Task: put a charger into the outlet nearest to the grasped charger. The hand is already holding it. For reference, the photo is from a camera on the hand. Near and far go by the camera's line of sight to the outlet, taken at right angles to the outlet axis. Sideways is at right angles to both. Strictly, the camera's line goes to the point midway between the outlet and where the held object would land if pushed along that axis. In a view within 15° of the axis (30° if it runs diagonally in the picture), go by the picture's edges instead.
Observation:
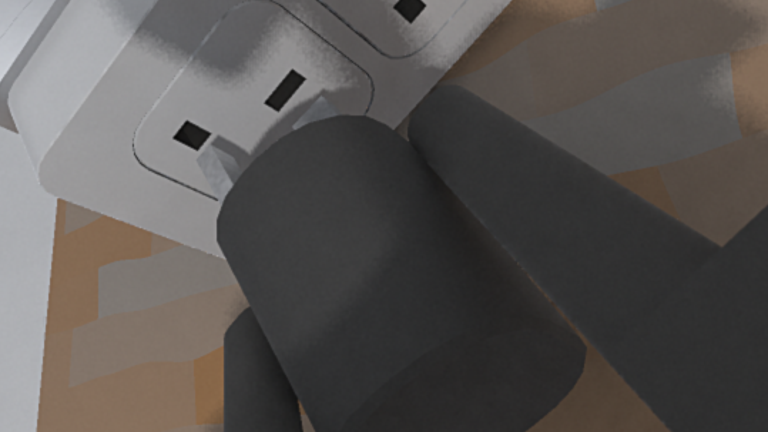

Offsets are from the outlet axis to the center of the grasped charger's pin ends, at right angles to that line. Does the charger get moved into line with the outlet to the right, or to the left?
left
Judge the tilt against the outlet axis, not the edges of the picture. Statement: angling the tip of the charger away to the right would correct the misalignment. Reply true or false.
false
